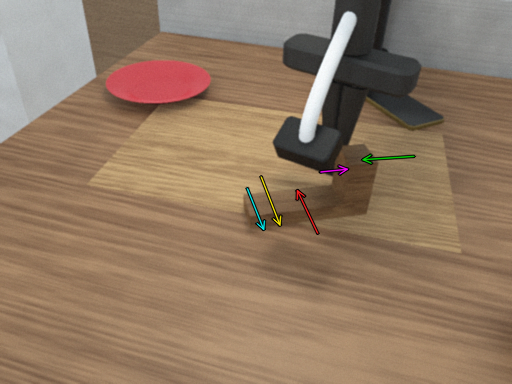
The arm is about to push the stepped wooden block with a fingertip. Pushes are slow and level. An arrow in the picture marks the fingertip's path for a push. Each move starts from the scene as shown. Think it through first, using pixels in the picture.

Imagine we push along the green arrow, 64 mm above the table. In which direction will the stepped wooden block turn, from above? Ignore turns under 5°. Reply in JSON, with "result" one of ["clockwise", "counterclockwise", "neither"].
Center of mass: [324, 192]
Path: [414, 156] to [363, 159]
The line of the push goes through the center of mass.
That leaves almost no lever to turn it.
Answer: {"result": "neither"}

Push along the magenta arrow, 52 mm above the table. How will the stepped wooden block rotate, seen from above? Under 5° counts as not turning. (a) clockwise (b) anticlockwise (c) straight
Center of mass: [324, 192]
Path: [320, 172] to [347, 169]
The line of the push goes through the center of mass.
That leaves almost no lever to turn it.
Answer: c
